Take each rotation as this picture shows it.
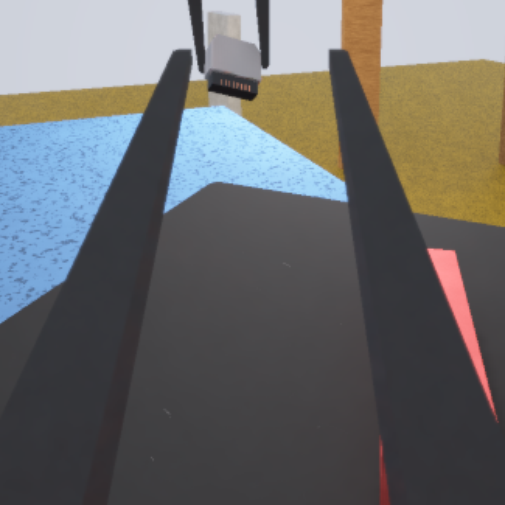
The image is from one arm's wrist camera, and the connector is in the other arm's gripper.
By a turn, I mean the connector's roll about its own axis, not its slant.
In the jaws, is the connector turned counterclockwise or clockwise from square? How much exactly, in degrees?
24° clockwise
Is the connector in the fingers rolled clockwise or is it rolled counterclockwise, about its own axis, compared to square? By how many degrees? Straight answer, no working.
24° clockwise
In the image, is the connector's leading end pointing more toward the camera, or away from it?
Toward
